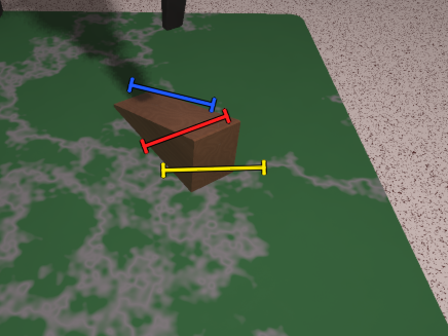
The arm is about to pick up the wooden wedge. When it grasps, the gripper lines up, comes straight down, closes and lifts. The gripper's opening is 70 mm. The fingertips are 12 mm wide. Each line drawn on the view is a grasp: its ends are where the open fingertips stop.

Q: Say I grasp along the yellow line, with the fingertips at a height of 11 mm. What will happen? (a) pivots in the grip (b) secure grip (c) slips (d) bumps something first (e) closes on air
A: c
